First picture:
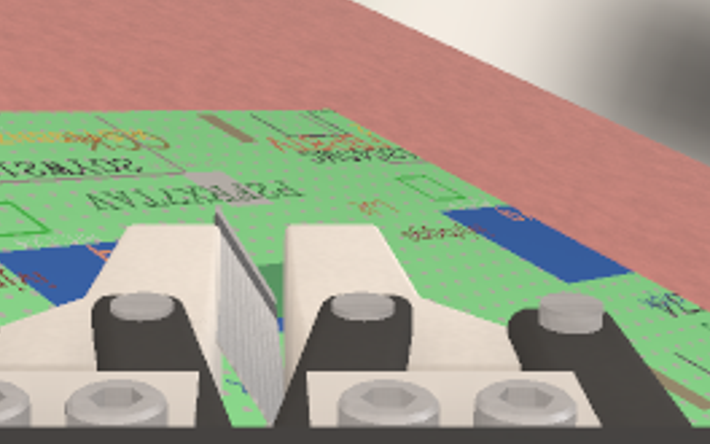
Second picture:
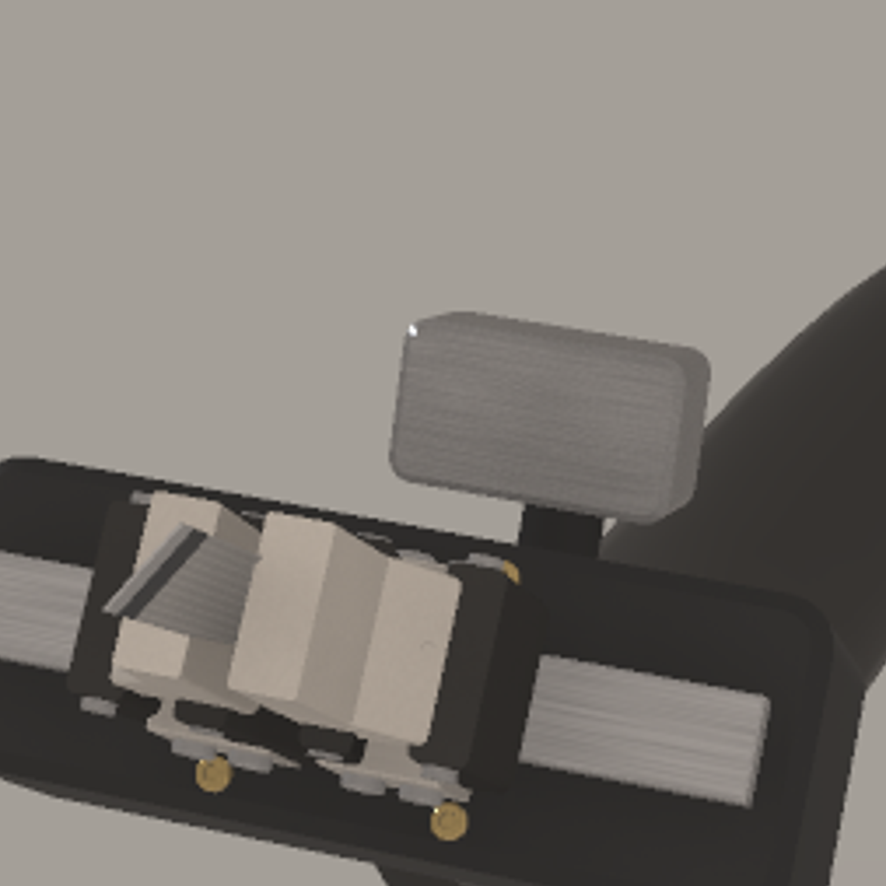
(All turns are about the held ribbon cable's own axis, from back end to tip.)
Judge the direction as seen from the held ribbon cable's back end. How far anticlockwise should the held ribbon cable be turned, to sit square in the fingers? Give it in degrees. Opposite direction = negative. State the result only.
-31

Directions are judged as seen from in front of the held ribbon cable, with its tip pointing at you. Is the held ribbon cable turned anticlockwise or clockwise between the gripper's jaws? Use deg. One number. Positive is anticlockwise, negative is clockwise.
-31

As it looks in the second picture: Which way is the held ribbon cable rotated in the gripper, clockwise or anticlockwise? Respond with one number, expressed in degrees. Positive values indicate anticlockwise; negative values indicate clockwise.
-31

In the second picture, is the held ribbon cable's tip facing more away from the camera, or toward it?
toward
